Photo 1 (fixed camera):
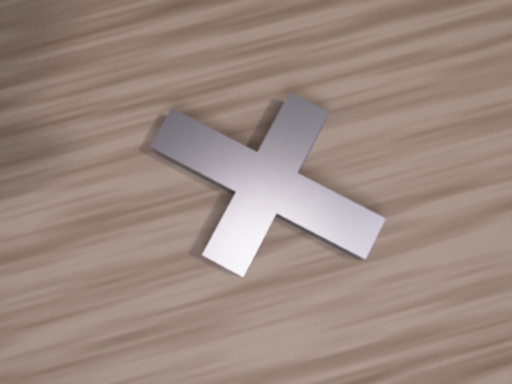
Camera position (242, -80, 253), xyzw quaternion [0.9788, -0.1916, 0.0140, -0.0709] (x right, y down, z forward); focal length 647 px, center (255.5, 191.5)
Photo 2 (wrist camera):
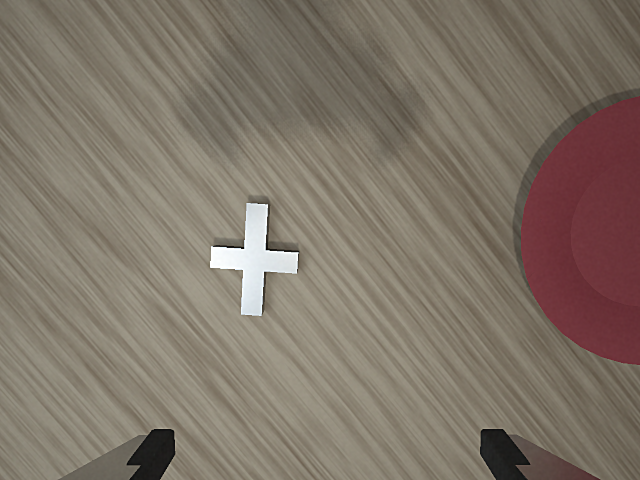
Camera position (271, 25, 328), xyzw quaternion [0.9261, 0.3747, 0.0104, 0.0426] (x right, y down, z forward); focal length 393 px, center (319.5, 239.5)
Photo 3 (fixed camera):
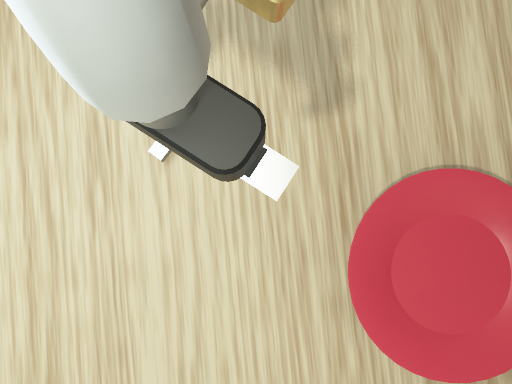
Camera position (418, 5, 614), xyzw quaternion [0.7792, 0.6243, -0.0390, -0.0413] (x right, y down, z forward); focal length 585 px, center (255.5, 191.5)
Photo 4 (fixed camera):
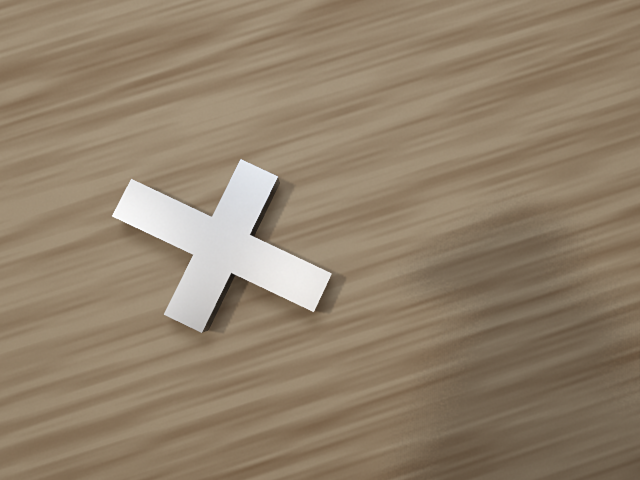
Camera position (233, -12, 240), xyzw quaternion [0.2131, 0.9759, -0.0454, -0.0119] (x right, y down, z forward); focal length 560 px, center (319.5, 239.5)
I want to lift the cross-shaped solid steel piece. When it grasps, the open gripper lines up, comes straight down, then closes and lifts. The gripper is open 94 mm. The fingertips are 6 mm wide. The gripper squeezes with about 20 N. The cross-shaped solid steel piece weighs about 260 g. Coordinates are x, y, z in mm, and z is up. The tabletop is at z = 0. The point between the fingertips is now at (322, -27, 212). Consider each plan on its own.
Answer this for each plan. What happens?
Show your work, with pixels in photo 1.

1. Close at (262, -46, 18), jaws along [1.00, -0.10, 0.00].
Open fingertips: (148, 215) and (392, 144)
Their height above the table: 18 mm
Way in: clear.
Between the pads: nothing. They close 4 mm short of it.
Answer: The fingers miss it, and close on air.

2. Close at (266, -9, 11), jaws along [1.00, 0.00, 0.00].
Open fingertips: (129, 136) and (354, 46)
Their height above the table: 11 mm
Way in: clear.
The fingers overlap it by 3 mm from their tips.
They only catch its edge, so the first finger pushes it aside.
Answer: A finger catches its edge, and pushes it aside.

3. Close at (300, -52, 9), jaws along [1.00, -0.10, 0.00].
Open fingertips: (250, 194) and (482, 125)
Their height above the table: 9 mm
Way in: a finger hits the cross-shaped solid steel piece at (235, 206).
Answer: A finger hits the cross-shaped solid steel piece on the way in.
